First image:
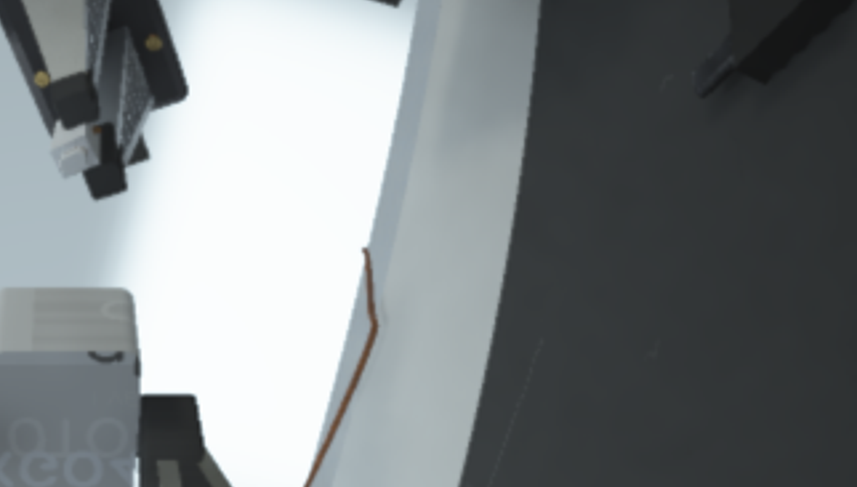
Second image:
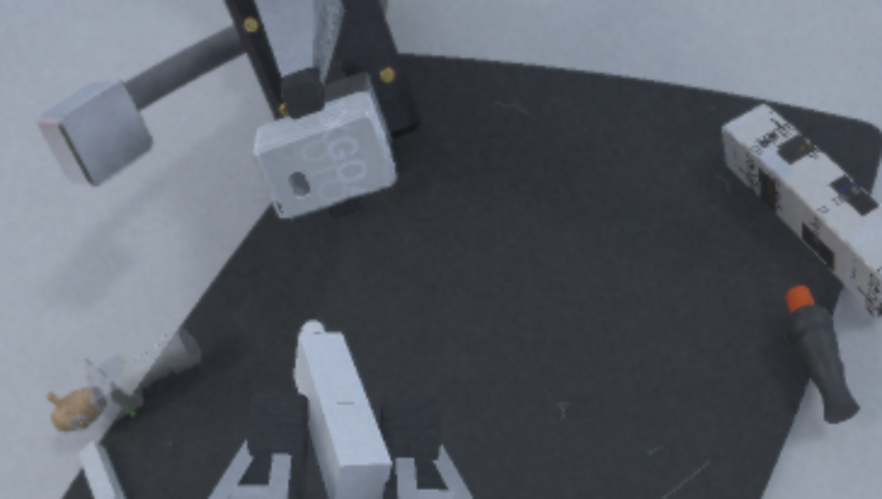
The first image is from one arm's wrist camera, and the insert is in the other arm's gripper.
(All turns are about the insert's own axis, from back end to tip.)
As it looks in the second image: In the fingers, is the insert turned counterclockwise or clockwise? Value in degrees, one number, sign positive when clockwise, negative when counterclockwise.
7
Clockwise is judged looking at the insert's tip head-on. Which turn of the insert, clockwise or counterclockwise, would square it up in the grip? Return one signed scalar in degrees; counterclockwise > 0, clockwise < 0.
-7
